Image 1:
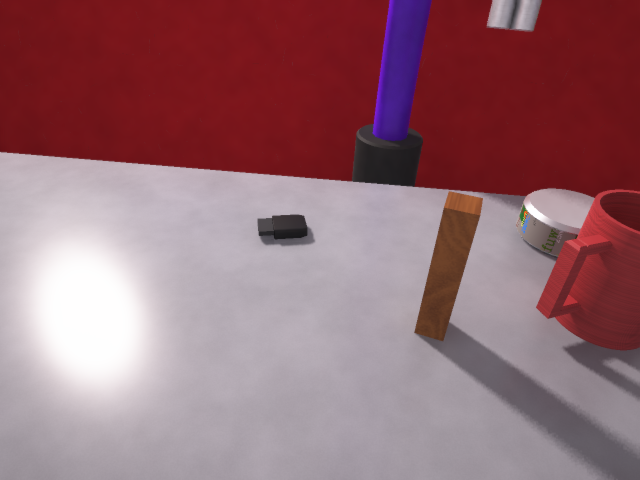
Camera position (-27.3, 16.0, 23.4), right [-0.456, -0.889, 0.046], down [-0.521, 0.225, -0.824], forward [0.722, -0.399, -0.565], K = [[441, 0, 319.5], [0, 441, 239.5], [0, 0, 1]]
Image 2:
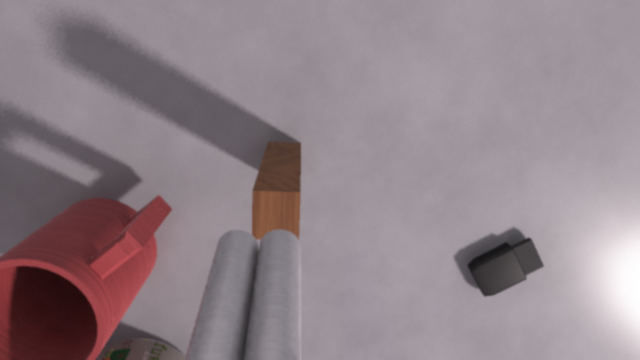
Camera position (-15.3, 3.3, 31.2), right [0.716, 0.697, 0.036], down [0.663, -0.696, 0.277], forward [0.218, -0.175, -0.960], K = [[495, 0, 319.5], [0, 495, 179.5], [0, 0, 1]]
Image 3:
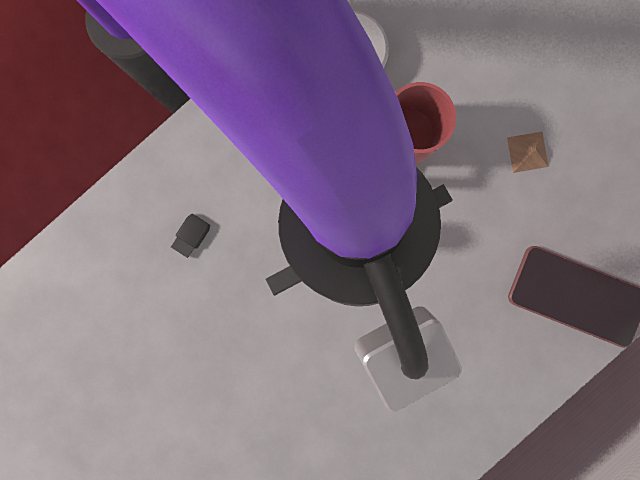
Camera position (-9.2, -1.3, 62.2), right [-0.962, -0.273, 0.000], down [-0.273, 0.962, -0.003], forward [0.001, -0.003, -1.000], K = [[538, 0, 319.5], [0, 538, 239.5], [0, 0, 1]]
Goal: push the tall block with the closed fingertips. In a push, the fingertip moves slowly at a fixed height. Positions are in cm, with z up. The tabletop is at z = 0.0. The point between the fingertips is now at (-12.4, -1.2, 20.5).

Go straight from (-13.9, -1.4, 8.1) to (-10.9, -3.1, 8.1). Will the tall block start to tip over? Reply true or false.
true
